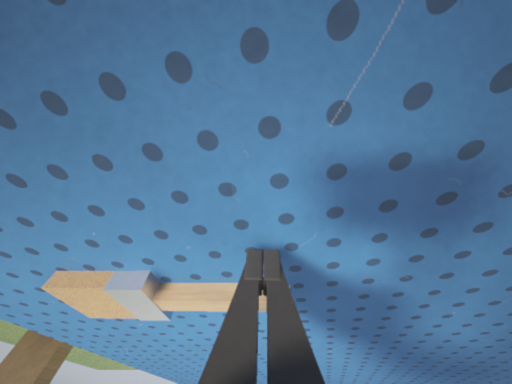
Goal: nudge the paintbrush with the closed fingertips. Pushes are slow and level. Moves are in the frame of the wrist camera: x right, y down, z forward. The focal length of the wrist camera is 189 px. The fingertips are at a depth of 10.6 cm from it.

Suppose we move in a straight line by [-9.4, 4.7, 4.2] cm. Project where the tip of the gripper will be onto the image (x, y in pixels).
[141, 300]

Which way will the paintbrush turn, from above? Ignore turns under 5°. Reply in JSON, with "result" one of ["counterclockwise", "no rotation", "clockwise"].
{"result": "no rotation"}

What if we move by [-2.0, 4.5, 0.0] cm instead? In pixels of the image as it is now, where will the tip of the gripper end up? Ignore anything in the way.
[227, 338]

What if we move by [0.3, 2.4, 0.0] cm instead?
[269, 301]
